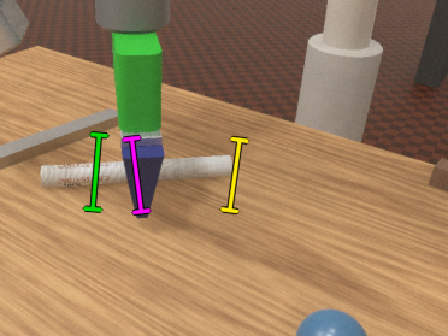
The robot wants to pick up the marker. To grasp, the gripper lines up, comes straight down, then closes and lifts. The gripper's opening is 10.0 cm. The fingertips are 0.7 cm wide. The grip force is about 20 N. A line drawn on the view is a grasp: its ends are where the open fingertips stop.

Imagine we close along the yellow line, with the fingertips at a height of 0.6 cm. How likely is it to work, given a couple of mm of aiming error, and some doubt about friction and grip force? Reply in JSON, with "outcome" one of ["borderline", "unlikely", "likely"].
{"outcome": "unlikely"}
